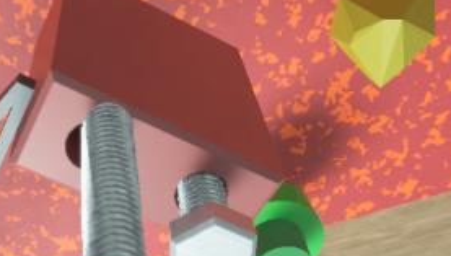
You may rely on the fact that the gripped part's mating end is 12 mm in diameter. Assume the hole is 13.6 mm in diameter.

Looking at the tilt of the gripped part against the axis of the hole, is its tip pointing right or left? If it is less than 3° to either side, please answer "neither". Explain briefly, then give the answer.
Tip at [107, 124]
30 mm back along its center line: [111, 197]
If it were straight, that would be at [106, 192]
The difference has a component of 4.7 px right
At about 4.96 px/mm, that's 4.7 / 4.96 = 0.9 mm
Its tail end leans asin(0.9 / 30) = 2° that way, so its tip points left
Answer: neither
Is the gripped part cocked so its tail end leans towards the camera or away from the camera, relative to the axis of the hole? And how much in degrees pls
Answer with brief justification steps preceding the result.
If it were straight, the gripped part would be seen about 26° from end-on
It's seen about 29° from end-on
Its tail end leans 29 - 26 = 3° away from the camera, so its tip points towards the camera
Answer: 3° away
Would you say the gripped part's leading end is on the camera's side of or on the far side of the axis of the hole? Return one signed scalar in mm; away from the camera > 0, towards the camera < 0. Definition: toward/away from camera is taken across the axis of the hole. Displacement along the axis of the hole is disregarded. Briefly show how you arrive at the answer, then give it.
Tip at [107, 124], hole at [92, 147]
Gap along the axis ≈ 1.7 mm
Pushed straight in, it lands at [107, 121]
Its miss has a component of 26.0 px towards the camera
Scale that way ≈ 3.84 px/mm
Offset = 26.0 / 3.84 = 6.8 mm
Answer: -6.8
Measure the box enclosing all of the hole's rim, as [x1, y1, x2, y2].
[64, 121, 120, 171]
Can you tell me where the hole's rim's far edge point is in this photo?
[92, 171]
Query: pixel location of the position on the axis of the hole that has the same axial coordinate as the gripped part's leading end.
[92, 150]
